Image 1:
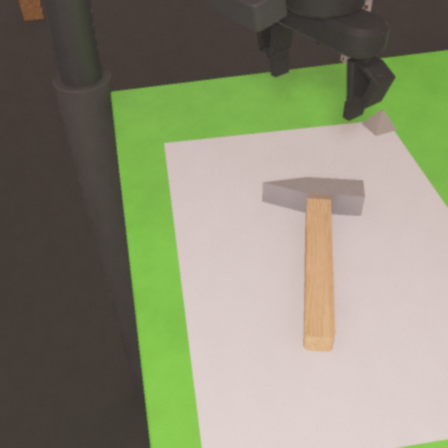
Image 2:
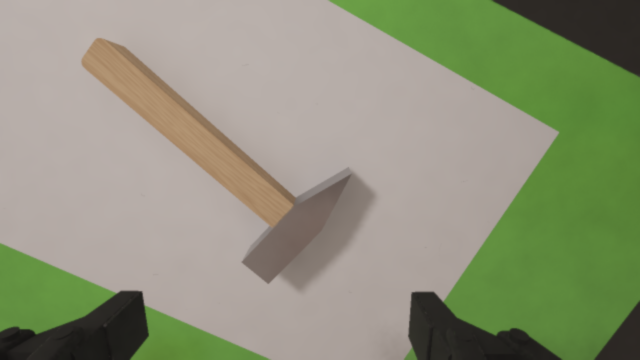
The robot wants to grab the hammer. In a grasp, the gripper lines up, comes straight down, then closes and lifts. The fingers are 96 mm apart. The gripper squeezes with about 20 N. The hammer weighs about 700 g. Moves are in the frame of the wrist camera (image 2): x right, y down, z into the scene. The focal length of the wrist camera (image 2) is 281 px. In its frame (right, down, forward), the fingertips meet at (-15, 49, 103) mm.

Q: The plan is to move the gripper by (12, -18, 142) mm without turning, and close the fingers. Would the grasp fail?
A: Yes.

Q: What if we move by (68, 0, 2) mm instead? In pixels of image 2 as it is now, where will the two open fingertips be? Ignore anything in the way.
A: (331, 311) and (591, 312)

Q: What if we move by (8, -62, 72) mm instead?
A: (230, 159) and (385, 159)
